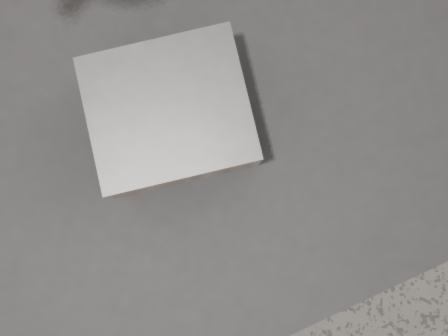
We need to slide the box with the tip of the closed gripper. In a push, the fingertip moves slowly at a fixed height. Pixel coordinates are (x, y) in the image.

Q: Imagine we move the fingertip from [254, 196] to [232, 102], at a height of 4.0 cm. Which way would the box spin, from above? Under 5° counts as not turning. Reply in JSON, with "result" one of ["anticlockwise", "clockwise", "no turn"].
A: {"result": "anticlockwise"}
